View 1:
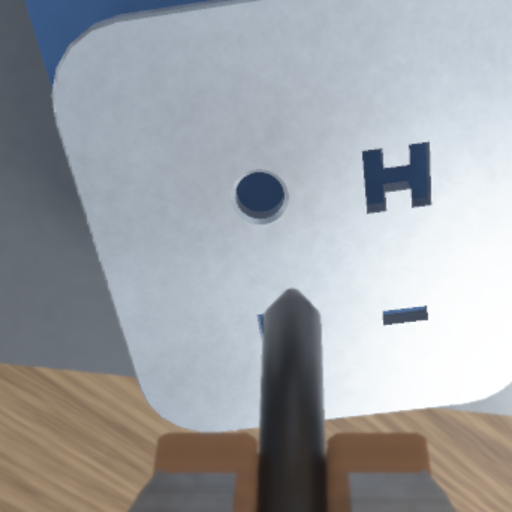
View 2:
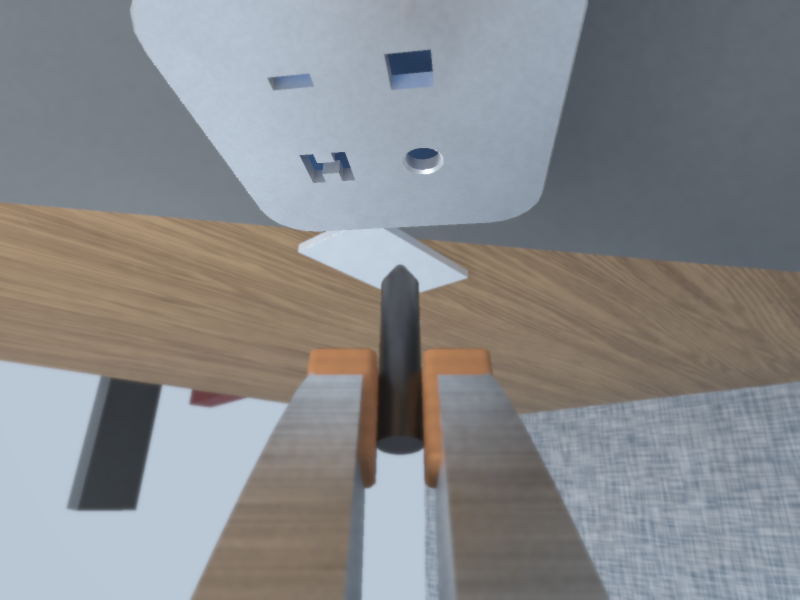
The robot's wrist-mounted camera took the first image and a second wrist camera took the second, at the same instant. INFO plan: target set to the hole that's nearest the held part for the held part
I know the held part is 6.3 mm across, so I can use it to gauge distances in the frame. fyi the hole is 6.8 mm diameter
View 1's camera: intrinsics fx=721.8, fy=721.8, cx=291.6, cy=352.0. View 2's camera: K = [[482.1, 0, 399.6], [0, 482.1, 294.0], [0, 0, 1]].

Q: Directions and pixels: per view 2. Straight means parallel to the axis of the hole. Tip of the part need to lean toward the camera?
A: Yes

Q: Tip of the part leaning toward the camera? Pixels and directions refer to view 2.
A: No

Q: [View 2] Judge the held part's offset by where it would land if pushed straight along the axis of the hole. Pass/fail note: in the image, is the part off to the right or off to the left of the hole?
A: Off to the left

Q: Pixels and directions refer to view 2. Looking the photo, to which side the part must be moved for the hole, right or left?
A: Right

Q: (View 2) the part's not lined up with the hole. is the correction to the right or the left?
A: to the right

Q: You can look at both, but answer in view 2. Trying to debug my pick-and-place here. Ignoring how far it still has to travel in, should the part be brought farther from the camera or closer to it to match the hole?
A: Farther

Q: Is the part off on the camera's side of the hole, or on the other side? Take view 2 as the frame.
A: the camera's side

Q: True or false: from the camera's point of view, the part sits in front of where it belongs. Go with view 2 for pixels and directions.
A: True
